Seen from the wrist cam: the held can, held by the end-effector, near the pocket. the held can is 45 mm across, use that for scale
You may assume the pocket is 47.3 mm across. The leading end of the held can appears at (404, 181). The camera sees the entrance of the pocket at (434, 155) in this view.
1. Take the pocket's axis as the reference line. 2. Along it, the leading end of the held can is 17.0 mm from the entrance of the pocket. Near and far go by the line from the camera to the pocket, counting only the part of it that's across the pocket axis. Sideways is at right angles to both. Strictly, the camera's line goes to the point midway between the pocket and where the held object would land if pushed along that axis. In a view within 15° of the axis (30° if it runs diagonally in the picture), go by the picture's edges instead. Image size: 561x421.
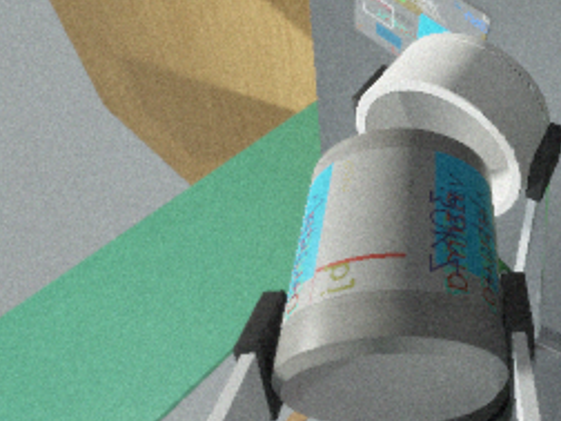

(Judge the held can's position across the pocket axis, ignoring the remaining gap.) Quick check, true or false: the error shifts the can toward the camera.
True

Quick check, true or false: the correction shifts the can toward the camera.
False

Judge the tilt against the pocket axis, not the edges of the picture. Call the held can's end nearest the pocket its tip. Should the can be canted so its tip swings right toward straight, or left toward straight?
Right
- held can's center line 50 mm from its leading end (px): (392, 393)
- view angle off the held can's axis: 53 degrees
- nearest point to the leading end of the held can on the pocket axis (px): (405, 198)
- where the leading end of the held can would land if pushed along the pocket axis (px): (434, 138)
